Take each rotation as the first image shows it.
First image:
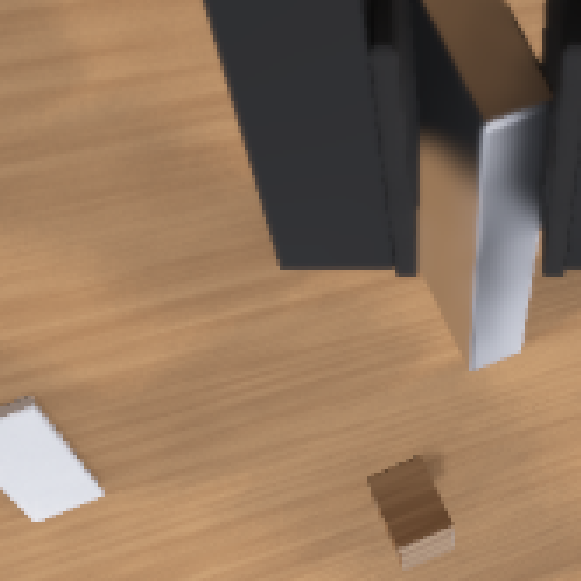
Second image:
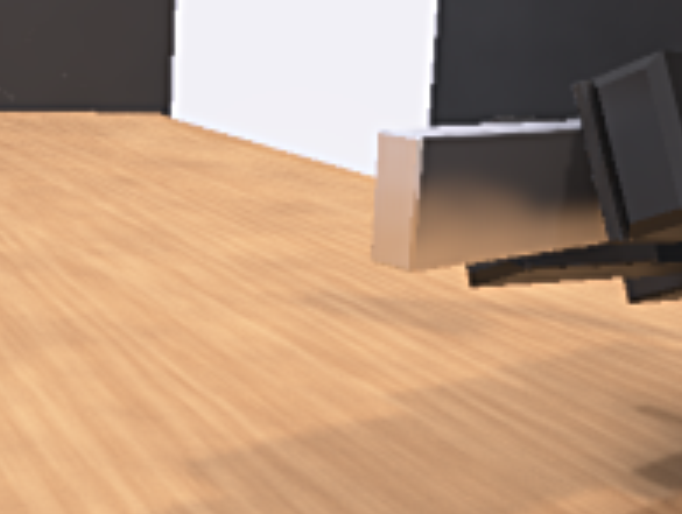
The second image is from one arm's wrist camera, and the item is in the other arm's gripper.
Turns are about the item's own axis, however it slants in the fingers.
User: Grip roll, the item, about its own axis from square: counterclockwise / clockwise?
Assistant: counterclockwise

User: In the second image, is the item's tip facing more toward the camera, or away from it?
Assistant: toward

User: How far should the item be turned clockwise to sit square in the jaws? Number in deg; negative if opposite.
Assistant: 24
